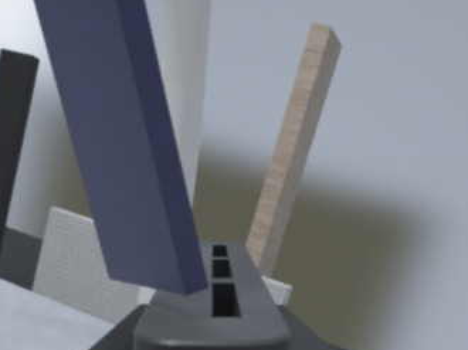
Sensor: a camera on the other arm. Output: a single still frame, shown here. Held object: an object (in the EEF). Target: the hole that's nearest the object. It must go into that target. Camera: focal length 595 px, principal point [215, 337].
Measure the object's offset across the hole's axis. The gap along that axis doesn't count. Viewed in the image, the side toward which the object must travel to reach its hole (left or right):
Right
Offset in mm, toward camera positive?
3 mm
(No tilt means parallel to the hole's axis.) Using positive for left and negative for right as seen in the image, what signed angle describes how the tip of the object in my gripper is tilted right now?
-12.7°
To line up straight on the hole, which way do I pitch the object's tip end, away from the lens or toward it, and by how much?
Toward the lens, 2.4°
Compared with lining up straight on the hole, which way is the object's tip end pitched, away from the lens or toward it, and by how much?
Away from the lens, 2.4°
